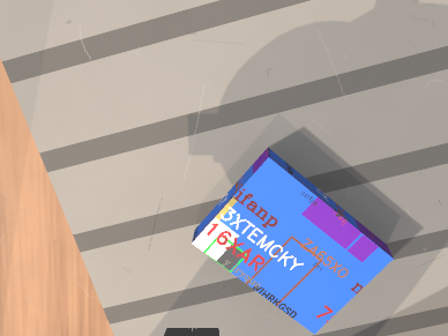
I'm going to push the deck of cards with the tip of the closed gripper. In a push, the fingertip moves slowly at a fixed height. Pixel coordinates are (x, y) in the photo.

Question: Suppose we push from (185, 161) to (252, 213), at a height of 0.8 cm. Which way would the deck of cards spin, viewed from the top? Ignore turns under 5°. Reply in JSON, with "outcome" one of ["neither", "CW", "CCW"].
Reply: {"outcome": "neither"}
